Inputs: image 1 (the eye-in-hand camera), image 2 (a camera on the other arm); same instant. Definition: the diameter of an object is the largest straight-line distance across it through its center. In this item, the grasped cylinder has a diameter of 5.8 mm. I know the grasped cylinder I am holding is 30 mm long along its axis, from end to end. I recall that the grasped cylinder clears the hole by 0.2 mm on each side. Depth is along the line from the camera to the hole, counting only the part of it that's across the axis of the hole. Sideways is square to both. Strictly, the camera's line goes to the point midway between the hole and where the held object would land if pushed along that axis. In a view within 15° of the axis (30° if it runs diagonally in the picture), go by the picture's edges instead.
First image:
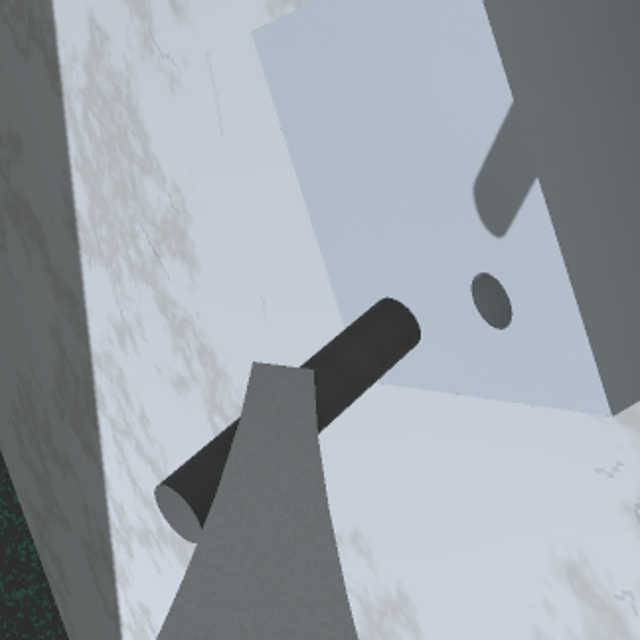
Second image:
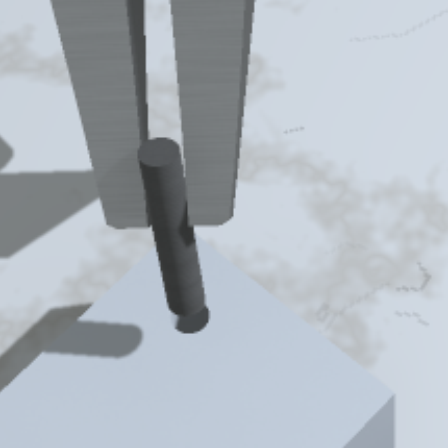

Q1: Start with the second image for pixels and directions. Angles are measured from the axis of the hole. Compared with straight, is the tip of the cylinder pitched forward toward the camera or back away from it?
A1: The tip is pitched forward toward the camera.
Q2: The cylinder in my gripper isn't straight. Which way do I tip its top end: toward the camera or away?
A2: Toward the camera.
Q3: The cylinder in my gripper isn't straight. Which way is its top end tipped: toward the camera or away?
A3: Away from the camera.
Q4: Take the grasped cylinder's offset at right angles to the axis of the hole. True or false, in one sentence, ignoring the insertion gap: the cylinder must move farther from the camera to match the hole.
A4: True, it must move farther from the camera.
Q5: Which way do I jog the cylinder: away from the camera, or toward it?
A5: away
